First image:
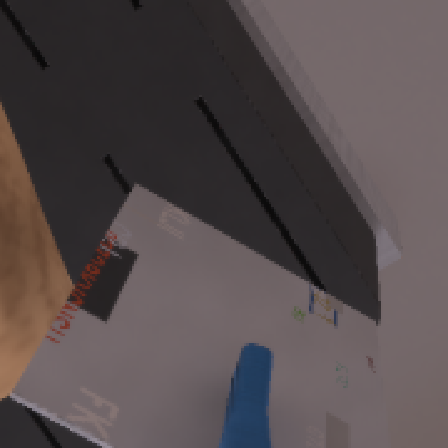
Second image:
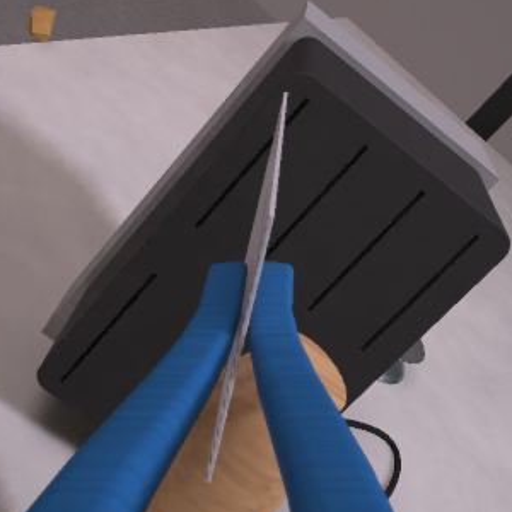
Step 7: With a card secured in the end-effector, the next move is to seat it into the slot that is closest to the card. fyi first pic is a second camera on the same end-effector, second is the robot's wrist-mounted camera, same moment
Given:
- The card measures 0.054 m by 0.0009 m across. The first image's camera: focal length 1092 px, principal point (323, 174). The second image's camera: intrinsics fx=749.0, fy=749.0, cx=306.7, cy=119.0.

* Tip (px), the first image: (257, 255)
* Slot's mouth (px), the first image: (270, 211)
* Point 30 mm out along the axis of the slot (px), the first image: (258, 254)
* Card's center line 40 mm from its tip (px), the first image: (242, 341)
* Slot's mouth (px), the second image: (249, 165)
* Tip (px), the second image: (264, 182)
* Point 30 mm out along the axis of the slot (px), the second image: (237, 207)
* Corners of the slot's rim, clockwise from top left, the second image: (304, 99), (308, 102), (199, 227), (195, 224)
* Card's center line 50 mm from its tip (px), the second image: (252, 262)
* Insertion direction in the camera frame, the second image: [0.04, -0.31, 0.95]
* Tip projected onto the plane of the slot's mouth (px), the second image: (268, 165)
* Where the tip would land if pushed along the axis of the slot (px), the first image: (262, 236)

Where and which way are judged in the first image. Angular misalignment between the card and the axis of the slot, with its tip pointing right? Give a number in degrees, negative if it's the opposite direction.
-2.3

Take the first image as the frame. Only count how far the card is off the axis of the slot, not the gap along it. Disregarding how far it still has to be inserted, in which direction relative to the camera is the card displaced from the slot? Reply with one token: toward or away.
away

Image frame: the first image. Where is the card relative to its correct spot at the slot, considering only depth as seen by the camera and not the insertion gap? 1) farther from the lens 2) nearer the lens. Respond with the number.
1

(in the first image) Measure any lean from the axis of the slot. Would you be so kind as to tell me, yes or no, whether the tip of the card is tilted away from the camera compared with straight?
No

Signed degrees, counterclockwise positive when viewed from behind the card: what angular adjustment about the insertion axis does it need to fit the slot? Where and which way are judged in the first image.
-26.5

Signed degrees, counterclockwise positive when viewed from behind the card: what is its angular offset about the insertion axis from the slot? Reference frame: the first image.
+26.5

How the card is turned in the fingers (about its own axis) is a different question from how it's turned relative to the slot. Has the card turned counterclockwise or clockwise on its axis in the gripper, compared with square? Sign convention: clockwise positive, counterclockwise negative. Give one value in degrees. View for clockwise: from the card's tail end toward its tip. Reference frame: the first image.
+13.2

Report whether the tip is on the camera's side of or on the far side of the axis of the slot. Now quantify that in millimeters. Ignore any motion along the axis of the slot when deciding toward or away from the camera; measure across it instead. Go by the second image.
Camera's side, 1.5 mm

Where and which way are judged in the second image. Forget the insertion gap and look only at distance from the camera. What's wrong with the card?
Too close to the camera.
